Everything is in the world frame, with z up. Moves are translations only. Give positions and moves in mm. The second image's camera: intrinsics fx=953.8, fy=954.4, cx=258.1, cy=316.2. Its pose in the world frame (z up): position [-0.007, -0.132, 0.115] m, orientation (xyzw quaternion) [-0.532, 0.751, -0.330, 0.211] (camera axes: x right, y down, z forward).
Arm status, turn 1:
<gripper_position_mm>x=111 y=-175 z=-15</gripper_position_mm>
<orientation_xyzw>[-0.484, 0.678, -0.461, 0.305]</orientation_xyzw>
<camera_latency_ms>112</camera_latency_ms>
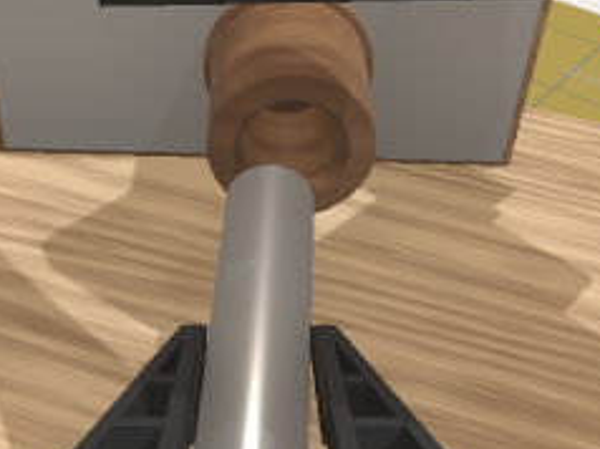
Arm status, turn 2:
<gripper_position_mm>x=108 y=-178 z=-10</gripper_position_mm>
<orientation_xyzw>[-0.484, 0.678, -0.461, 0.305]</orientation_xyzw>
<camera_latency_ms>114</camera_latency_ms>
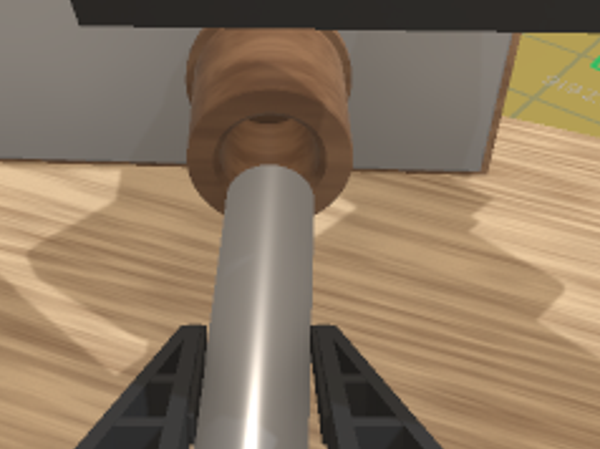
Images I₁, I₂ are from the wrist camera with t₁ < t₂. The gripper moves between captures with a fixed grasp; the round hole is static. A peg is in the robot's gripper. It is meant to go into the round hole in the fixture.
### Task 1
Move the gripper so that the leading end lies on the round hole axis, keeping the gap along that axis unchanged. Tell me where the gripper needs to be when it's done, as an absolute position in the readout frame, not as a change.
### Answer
x=108 y=-178 z=-4

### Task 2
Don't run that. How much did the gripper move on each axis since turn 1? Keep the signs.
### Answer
x=-3 y=-3 z=5
